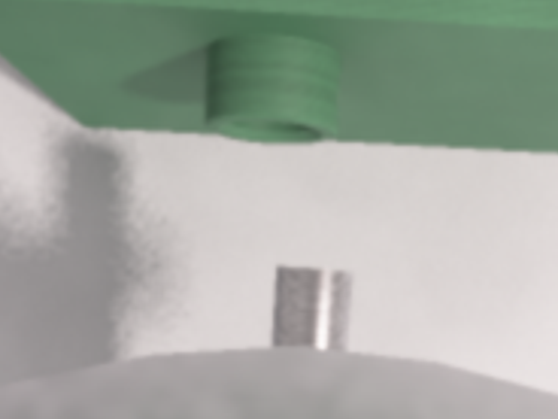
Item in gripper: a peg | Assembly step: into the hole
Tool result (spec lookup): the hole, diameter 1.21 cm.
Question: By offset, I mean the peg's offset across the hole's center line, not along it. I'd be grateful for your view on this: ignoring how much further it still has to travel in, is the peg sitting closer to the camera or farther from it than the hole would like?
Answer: closer
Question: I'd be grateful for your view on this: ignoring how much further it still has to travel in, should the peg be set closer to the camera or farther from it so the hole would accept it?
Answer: farther
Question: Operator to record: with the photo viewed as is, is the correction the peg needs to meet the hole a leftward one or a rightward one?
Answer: Leftward
